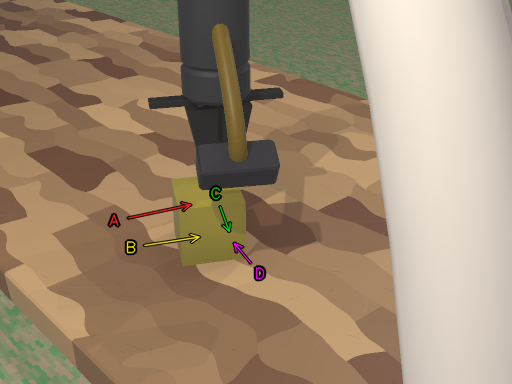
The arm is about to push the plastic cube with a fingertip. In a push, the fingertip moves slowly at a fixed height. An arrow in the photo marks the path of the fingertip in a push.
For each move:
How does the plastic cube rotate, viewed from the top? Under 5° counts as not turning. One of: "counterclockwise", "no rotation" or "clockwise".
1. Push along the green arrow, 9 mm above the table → clockwise
